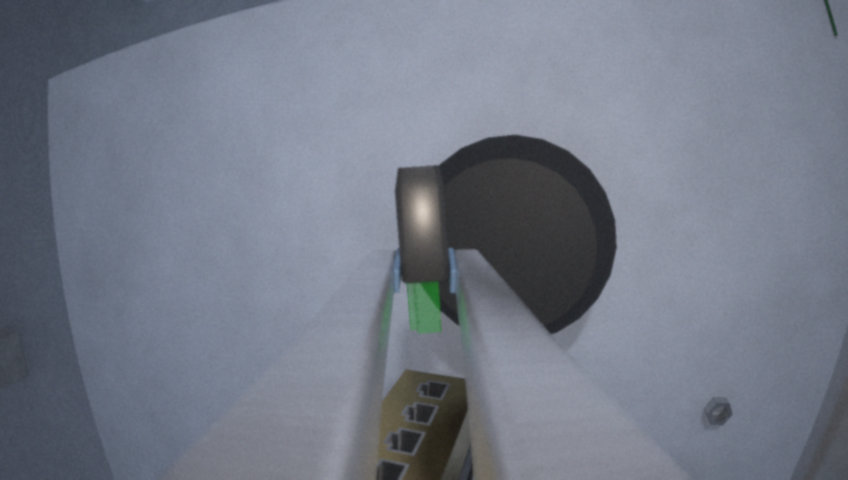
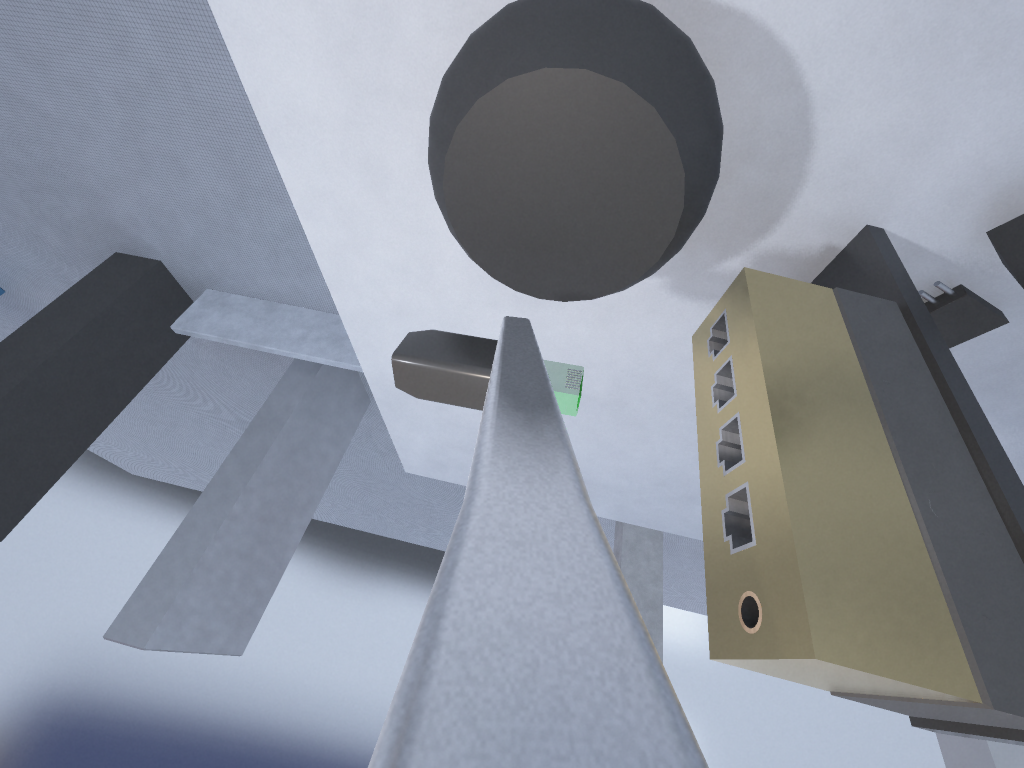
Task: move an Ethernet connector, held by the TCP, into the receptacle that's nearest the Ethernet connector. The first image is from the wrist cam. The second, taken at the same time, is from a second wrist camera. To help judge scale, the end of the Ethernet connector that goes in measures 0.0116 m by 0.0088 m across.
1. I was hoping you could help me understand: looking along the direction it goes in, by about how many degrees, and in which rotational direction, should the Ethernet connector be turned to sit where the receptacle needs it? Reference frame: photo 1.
15° clockwise
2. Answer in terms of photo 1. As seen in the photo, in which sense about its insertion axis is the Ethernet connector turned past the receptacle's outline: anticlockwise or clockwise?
anticlockwise
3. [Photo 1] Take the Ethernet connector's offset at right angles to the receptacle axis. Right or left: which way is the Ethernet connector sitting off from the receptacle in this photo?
right
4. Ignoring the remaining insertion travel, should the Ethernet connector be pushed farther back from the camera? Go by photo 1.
Yes.
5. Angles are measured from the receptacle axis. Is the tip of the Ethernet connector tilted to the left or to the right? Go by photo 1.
The tip is tilted to the right.
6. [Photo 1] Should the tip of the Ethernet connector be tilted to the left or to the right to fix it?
The tip should be tilted to the left.
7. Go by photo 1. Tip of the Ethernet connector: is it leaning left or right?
Right.
